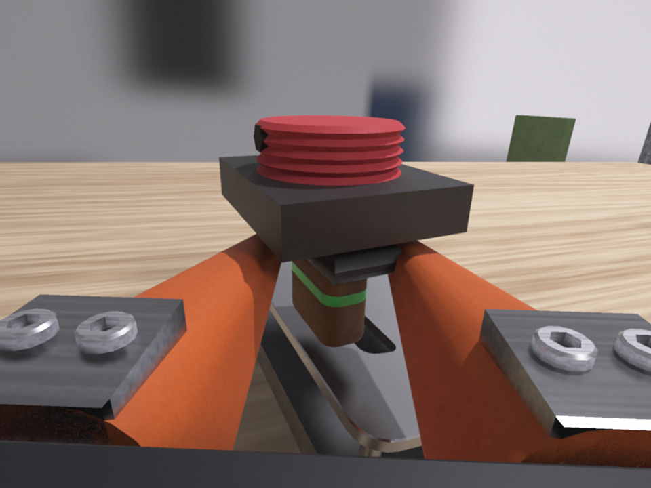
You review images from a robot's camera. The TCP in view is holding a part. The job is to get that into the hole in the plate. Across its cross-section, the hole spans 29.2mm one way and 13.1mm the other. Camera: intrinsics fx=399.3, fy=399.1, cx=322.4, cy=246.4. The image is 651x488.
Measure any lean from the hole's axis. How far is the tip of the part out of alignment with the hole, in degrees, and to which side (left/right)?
7.3 degrees, right
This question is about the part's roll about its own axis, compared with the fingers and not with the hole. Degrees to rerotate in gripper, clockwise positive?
+26.8°
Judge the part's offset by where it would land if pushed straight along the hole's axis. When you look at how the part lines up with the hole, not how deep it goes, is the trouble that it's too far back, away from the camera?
No
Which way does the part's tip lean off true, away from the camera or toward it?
Away
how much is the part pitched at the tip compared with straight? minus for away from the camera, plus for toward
-5.5°
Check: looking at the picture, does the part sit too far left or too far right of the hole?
Too far left
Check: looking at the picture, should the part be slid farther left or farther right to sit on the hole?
Farther right
